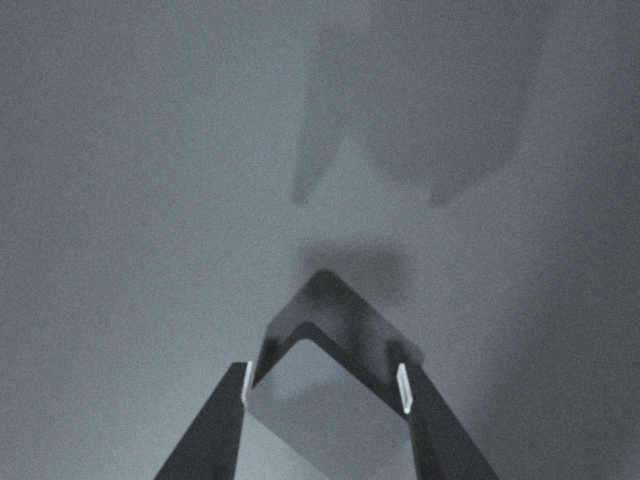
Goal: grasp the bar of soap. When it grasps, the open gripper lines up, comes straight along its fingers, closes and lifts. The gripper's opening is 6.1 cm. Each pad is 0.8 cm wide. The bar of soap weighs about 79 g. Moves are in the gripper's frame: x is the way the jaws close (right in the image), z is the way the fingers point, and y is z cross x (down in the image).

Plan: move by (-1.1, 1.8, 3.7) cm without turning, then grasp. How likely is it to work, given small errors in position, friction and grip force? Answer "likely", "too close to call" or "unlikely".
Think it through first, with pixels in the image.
Open fingertips: (249, 329) and (361, 331)
Their height above the table: 1.1 cm
Way in: clear.
The fingers overlap it by 1.5 cm from their tips.
They meet a corner or a slope.
That's too steep for friction to hold.
Answer: unlikely

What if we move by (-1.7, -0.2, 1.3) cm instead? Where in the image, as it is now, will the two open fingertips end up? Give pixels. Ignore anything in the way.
(220, 338) and (355, 340)

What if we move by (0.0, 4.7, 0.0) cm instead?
(262, 426) and (385, 428)
